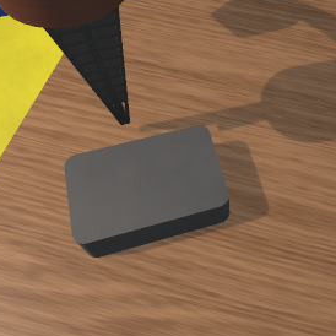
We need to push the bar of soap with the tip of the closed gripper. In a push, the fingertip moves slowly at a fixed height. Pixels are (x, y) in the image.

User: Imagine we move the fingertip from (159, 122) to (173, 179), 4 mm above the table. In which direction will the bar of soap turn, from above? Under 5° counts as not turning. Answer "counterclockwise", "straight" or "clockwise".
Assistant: clockwise
